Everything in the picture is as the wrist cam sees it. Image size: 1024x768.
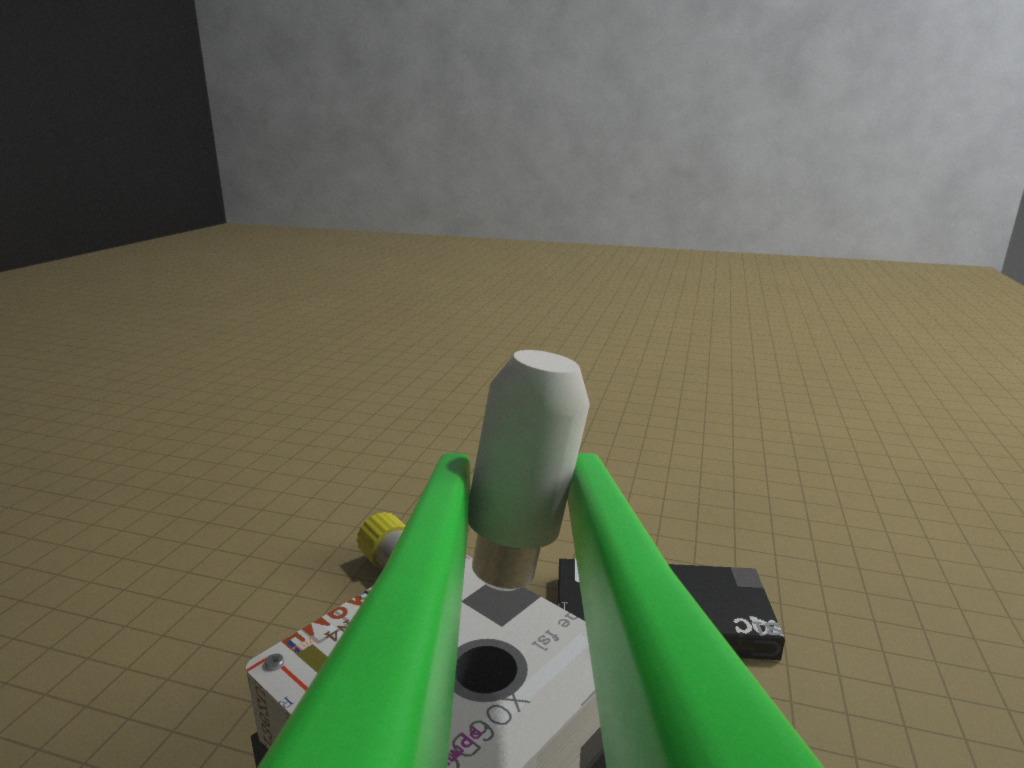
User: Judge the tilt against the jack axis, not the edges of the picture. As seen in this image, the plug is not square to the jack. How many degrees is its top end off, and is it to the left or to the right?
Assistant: 10 degrees, to the right
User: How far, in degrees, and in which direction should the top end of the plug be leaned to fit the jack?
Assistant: 10° to the left
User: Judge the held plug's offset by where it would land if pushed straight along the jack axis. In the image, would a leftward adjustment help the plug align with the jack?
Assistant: Yes
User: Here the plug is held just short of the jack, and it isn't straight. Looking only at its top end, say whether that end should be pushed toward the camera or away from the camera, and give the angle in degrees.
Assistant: Toward the camera, 2°
